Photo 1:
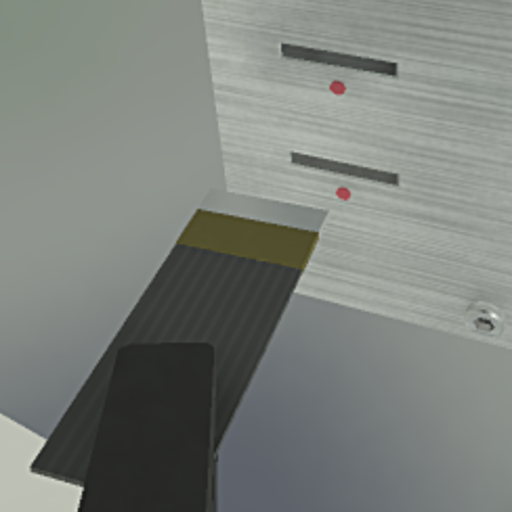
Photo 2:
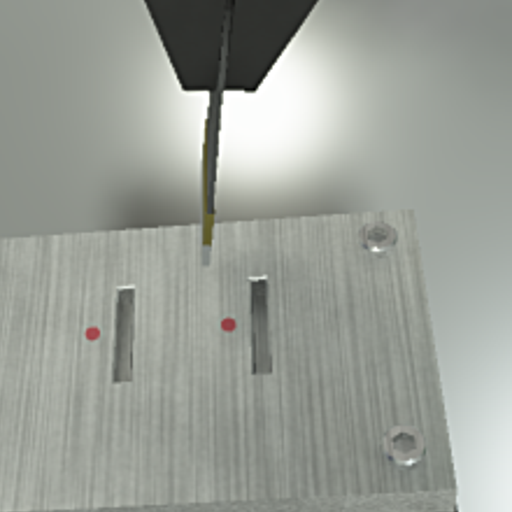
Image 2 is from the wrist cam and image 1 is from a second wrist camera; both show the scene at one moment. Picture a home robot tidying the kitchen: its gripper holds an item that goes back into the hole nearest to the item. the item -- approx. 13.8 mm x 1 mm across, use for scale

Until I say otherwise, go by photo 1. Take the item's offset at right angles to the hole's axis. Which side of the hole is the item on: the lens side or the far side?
the far side

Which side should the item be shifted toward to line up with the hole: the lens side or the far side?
the lens side

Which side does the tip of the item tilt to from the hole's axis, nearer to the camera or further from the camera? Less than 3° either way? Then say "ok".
Further

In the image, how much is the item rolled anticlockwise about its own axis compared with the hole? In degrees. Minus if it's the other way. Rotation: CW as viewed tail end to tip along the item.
0
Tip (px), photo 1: (268, 203)
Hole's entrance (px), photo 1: (336, 60)
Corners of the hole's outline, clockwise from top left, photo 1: (279, 44), (395, 64), (395, 77), (281, 57)
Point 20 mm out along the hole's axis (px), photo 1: (277, 167)
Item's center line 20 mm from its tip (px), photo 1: (201, 322)
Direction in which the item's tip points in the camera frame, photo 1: [0.33, -0.39, 0.86]
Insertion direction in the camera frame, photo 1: [0.38, -0.52, 0.76]
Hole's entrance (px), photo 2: (260, 323)
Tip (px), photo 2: (205, 218)
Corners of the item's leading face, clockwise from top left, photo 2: (200, 172), (209, 173), (209, 266), (201, 265)
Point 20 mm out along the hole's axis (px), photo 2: (247, 226)
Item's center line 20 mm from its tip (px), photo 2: (214, 104)
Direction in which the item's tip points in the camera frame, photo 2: [-0.04, 0.60, 0.80]
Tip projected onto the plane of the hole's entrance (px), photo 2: (222, 319)
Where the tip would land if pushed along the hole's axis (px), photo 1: (329, 90)
